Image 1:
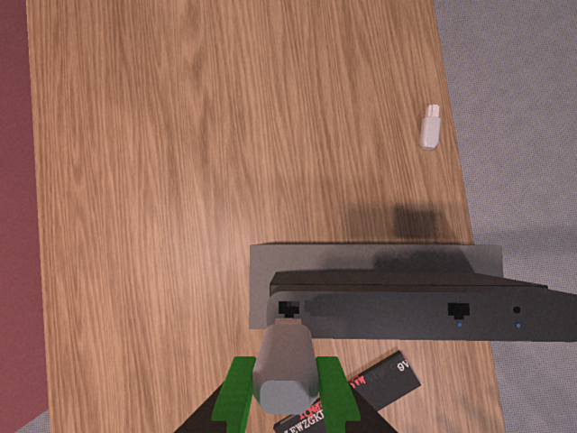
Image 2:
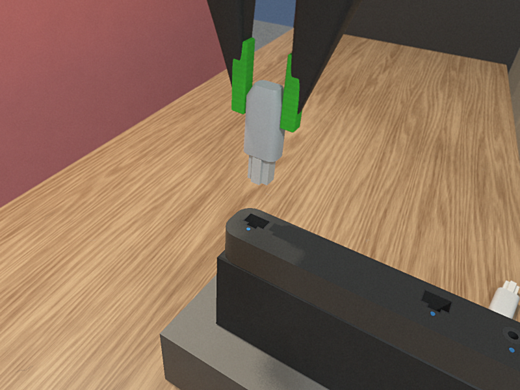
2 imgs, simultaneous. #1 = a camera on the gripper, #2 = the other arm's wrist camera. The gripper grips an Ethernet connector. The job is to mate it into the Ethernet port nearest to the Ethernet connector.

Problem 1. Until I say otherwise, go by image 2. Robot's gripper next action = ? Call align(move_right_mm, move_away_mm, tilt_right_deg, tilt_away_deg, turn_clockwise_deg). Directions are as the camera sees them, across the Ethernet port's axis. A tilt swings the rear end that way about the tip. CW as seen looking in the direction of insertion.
align(-0.1, 0.3, 0, 0, 0)
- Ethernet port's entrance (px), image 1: [289, 307]
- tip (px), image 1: [288, 325]
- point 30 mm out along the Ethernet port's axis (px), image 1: [287, 326]
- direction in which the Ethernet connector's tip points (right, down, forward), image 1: [0.03, 0.06, 1.00]
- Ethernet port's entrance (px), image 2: [256, 221]
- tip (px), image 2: [260, 178]
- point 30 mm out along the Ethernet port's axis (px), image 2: [260, 175]
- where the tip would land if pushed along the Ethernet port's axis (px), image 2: [256, 221]
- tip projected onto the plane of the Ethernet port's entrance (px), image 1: [289, 308]

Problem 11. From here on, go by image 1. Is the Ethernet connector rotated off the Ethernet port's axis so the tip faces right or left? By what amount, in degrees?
right, 0.1 degrees

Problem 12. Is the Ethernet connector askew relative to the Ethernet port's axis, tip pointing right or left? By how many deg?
right, 0.1 degrees
